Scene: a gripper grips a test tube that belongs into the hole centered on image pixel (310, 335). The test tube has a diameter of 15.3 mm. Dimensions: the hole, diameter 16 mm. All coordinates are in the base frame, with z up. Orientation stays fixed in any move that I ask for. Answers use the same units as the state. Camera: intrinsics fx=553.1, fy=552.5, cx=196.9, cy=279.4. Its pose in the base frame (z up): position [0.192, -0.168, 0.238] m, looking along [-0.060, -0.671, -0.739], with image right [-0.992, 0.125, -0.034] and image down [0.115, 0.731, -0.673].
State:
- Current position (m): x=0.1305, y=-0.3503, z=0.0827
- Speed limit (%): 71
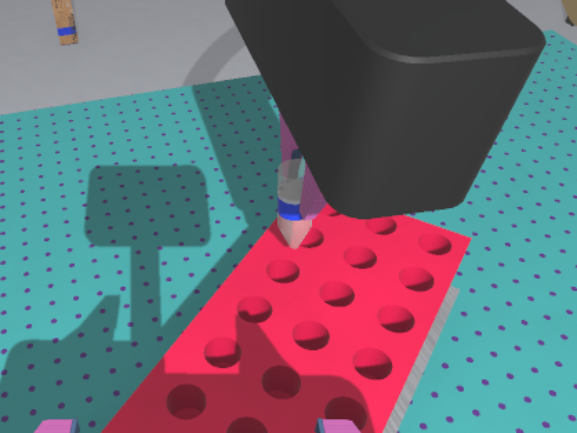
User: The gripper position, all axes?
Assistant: x=0.1305, y=-0.3503, z=0.0827
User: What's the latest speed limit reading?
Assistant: 71%
